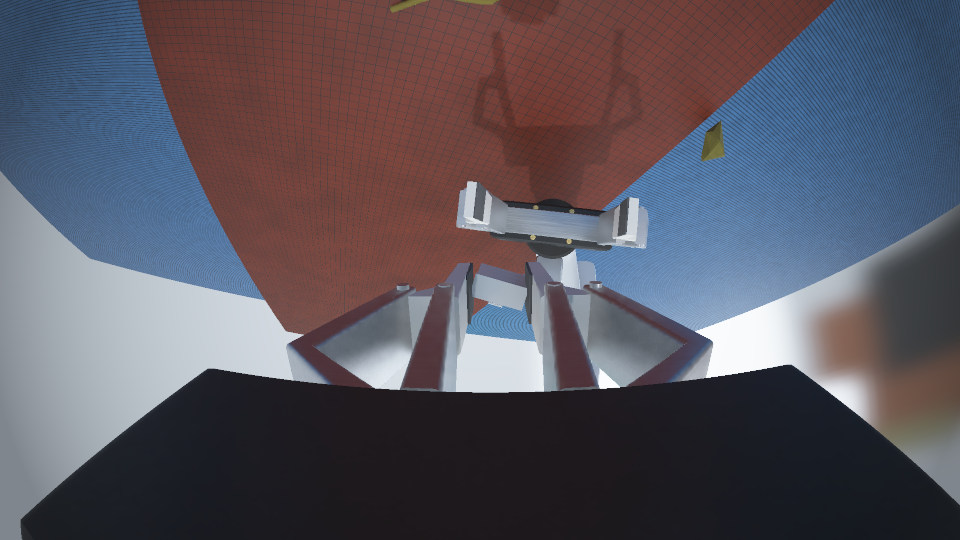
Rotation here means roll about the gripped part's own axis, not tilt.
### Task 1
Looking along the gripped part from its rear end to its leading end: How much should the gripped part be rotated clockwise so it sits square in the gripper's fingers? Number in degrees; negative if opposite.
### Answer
-17
